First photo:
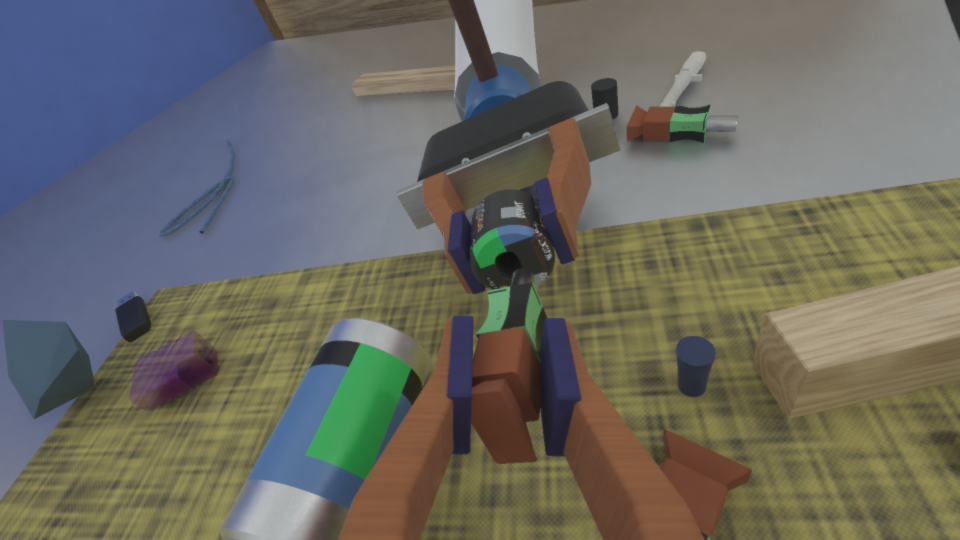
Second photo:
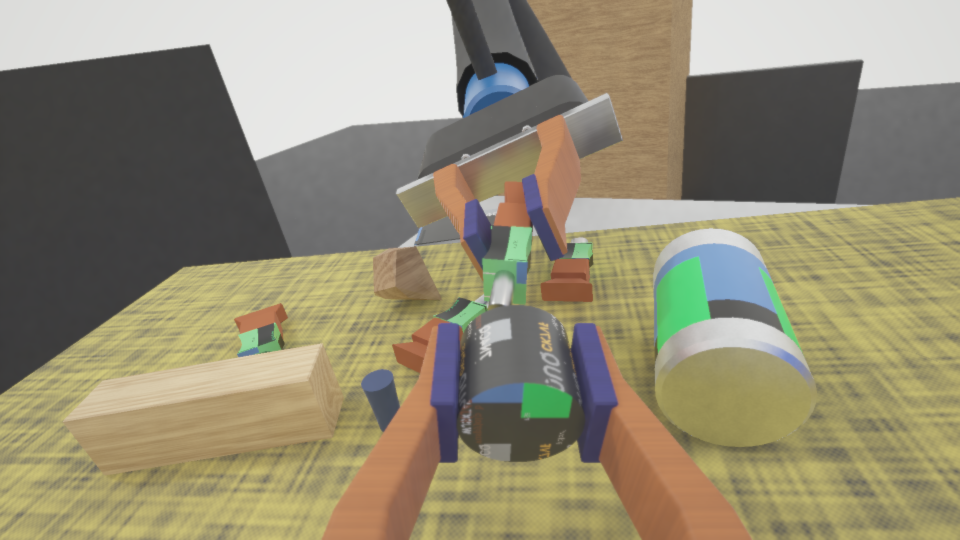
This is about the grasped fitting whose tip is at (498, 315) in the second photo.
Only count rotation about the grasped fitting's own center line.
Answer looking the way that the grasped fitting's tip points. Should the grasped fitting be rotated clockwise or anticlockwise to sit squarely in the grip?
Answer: Clockwise
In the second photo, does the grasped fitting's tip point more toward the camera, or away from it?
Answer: Toward
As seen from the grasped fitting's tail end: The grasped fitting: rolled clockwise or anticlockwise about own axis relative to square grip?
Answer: Anticlockwise
